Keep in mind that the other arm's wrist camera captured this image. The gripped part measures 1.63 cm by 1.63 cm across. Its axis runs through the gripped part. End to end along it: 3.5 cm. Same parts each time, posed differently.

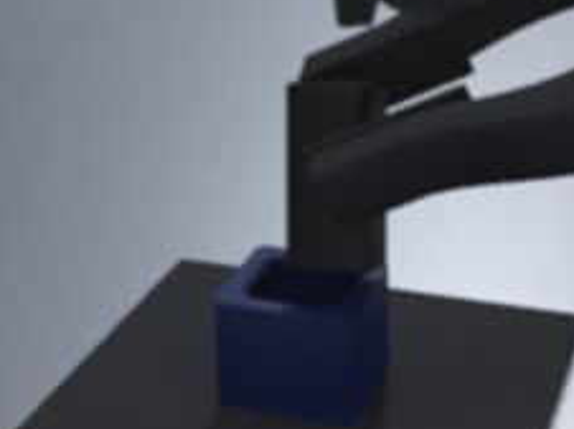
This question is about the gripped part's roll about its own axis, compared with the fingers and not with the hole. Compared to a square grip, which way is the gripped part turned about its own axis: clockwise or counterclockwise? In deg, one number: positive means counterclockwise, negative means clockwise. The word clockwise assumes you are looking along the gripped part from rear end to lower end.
-22
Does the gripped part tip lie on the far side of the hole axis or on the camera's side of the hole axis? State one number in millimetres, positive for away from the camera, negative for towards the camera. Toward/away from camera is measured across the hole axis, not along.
-2
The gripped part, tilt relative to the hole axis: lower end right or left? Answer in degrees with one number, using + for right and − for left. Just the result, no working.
-2
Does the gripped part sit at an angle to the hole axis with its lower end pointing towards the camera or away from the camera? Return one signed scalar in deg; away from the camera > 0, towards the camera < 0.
-17
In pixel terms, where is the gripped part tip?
[337, 268]
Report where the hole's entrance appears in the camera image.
[301, 280]

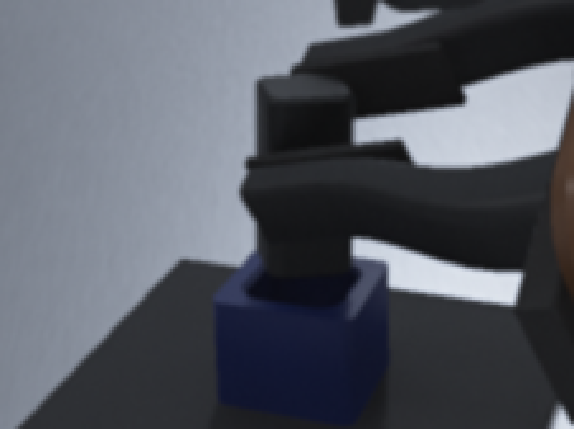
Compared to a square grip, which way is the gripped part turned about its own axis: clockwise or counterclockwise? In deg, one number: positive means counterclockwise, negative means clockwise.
32
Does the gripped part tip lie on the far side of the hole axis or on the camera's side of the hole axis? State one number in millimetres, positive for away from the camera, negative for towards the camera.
1
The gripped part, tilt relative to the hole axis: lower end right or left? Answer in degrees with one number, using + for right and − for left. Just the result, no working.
-2
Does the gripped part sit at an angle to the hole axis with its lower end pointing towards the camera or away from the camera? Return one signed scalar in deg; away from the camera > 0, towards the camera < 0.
-1
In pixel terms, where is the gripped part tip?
[303, 261]
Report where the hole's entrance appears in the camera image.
[301, 280]
